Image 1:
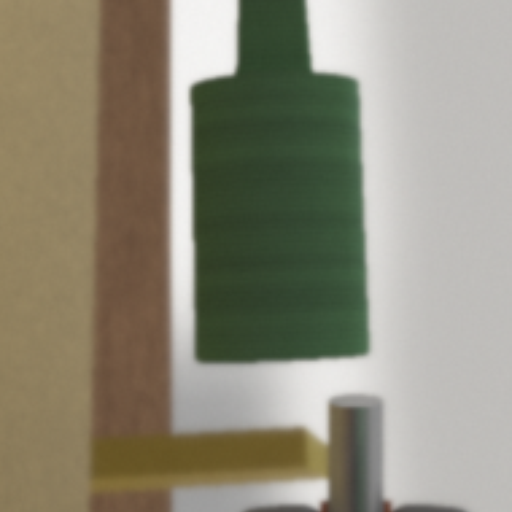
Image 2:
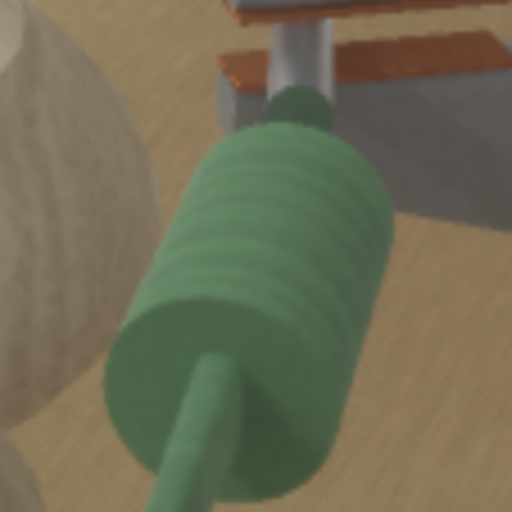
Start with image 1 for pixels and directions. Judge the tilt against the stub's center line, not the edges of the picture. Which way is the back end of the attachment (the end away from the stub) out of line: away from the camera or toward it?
Away from the camera
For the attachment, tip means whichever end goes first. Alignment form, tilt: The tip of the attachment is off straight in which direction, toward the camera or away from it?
The tip is off straight by 10° toward the camera.
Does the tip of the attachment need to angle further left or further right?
Further left
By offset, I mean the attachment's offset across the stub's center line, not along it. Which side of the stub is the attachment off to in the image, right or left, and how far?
Left, 7 mm
